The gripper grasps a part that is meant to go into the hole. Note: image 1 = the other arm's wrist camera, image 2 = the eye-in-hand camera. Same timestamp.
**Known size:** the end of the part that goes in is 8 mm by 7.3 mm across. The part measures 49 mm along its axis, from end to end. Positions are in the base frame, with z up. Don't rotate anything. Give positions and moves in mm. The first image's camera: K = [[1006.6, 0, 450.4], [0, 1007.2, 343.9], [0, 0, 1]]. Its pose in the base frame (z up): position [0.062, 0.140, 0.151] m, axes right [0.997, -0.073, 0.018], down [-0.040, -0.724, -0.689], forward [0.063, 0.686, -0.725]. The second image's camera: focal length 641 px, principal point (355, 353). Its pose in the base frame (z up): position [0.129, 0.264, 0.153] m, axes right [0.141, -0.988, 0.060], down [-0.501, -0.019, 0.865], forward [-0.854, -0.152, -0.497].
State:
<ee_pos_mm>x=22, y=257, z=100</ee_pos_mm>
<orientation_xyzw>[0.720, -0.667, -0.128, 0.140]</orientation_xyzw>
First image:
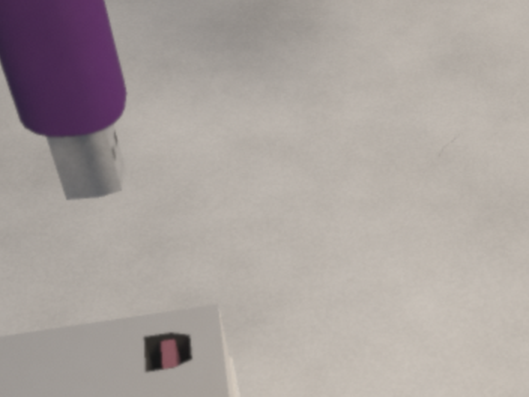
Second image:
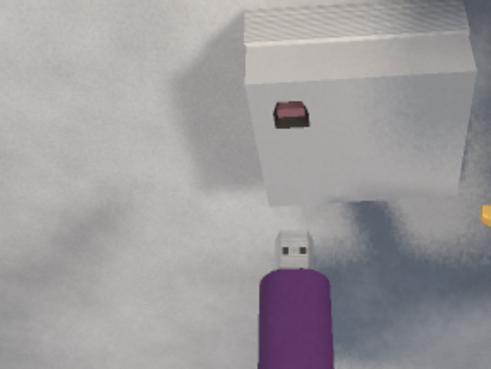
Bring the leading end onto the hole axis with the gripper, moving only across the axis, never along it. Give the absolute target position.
x=25, y=257, z=100
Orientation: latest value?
[0.720, -0.667, -0.128, 0.140]
